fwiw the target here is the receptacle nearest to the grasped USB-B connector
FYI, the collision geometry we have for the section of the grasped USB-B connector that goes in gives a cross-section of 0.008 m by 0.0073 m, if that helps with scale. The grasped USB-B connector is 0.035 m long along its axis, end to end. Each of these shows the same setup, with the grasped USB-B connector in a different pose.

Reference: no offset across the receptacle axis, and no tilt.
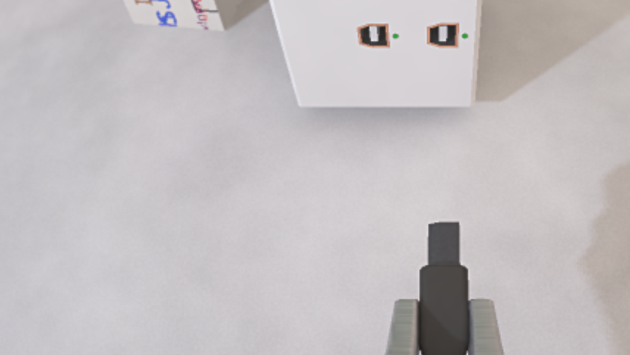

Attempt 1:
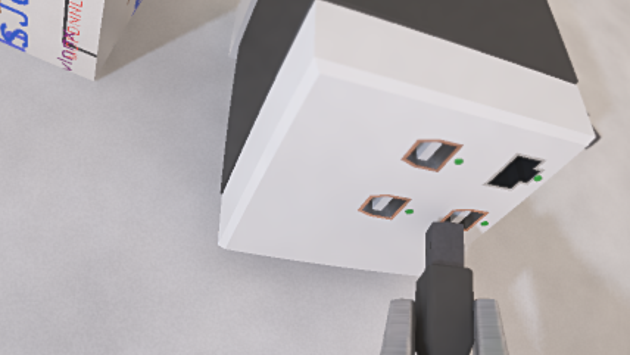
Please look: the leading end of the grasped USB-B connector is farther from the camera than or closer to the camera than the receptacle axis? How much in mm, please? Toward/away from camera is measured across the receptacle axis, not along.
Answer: 3.5 mm closer
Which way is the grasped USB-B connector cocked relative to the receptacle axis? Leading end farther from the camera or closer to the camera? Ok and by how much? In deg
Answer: 1 deg farther
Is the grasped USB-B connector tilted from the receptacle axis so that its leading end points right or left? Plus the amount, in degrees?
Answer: 7 deg right
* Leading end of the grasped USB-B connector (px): (443, 228)
